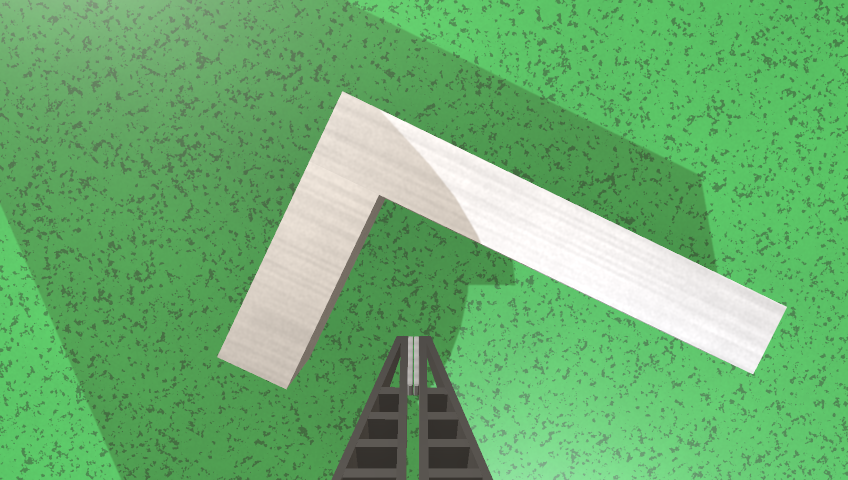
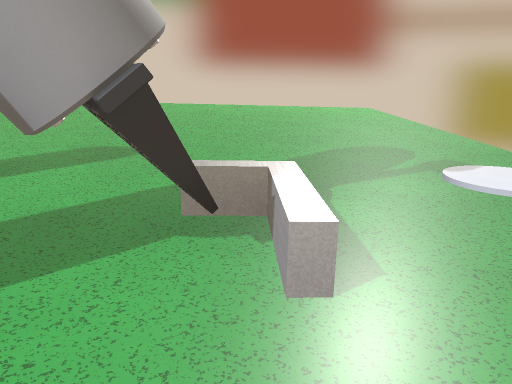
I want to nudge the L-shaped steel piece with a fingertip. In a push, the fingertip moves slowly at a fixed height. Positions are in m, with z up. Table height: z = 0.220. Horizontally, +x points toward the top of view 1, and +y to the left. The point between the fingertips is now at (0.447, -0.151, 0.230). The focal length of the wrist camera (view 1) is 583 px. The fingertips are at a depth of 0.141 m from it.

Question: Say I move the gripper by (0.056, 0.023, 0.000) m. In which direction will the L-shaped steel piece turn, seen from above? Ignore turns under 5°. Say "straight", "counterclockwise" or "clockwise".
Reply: clockwise

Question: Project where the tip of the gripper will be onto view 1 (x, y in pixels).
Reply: (318, 109)
